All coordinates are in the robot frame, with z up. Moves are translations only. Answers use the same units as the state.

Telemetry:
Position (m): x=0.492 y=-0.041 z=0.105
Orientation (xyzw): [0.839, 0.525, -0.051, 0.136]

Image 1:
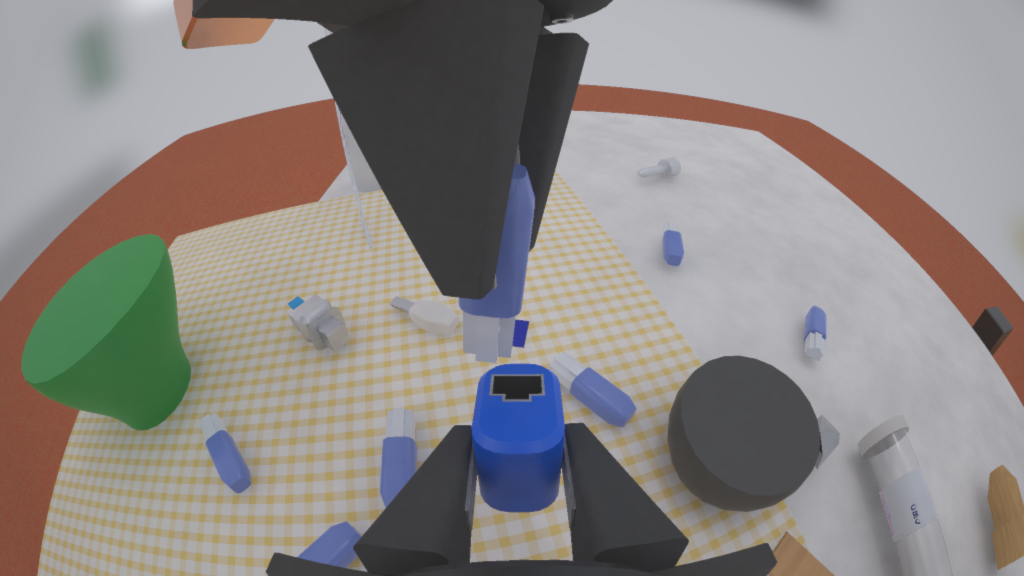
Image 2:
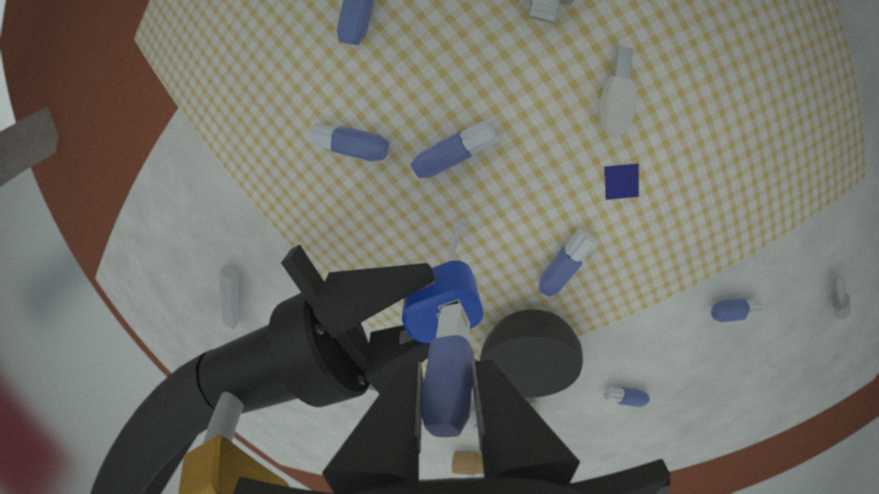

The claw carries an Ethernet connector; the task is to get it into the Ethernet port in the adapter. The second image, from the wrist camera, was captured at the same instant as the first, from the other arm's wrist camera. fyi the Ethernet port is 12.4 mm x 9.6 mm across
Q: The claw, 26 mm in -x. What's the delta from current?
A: x=-0.026 y=0.000 z=0.000

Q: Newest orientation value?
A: [0.839, 0.525, -0.051, 0.136]
